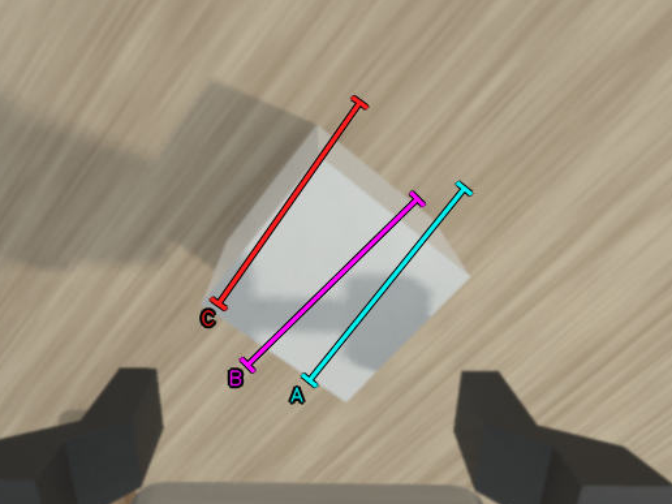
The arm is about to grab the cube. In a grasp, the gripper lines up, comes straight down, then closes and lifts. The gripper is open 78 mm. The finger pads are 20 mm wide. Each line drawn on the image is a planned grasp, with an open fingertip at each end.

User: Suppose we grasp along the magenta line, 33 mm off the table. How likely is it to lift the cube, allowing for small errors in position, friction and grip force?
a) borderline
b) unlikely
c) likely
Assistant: c
